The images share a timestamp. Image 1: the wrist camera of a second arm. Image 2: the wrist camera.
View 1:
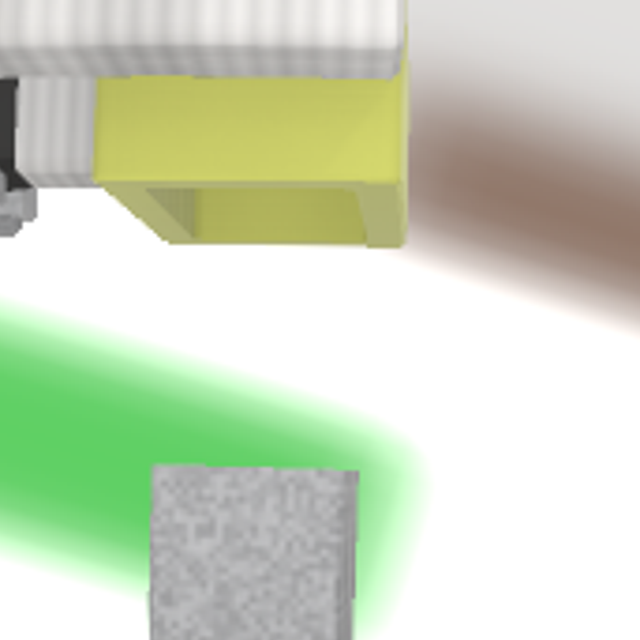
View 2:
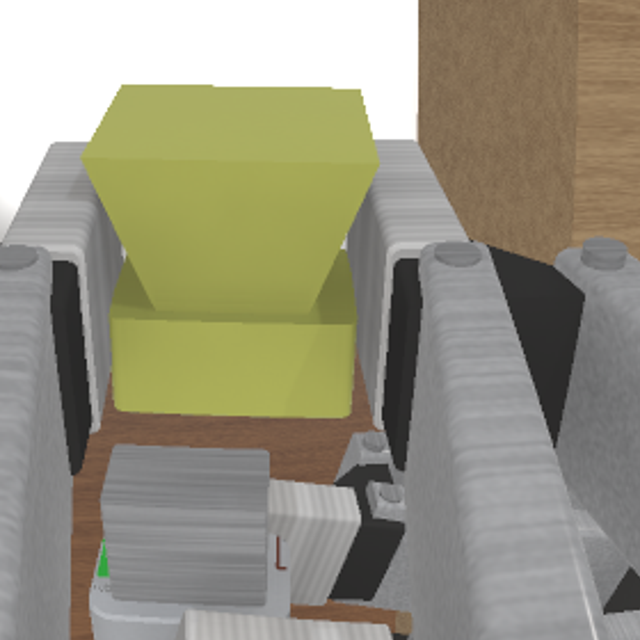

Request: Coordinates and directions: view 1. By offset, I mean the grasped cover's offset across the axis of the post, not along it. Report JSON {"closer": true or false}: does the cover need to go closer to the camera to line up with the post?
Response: {"closer": false}
